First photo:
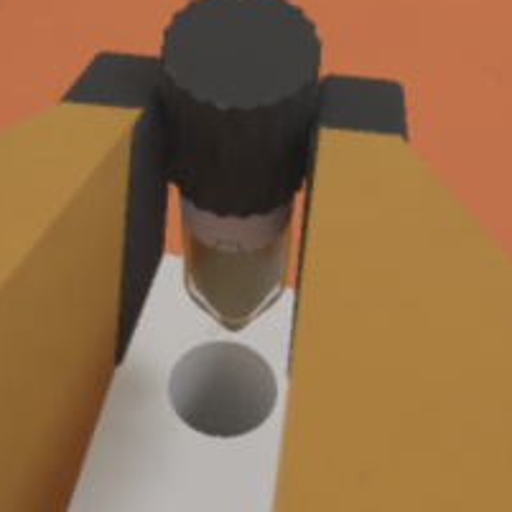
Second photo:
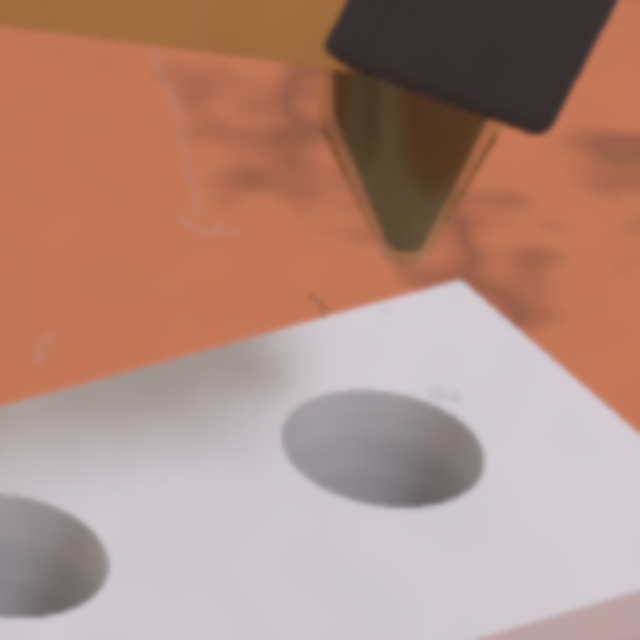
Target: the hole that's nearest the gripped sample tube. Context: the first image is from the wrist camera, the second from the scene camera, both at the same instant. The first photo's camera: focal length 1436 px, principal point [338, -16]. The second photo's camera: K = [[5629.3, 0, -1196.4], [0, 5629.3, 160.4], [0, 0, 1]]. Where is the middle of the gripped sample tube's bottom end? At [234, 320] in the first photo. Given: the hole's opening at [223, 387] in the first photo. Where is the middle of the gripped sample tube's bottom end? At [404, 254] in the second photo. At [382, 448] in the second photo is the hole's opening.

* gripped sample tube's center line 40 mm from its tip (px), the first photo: [240, 65]
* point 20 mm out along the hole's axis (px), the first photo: [242, 279]
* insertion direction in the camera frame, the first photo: [-0.15, 0.72, 0.68]
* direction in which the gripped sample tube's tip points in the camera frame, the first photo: [-0.07, 0.68, 0.73]
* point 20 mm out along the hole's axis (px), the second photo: [432, 166]
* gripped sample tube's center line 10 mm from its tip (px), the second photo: [410, 106]
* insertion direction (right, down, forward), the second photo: [0.01, 0.83, 0.55]
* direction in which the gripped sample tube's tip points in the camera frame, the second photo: [0.11, 0.84, 0.53]
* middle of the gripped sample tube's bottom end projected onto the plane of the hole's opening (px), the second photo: [370, 452]
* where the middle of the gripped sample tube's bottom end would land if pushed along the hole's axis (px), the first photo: [221, 395]

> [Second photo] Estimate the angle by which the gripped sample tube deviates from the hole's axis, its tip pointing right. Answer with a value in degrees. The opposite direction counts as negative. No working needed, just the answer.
6.0
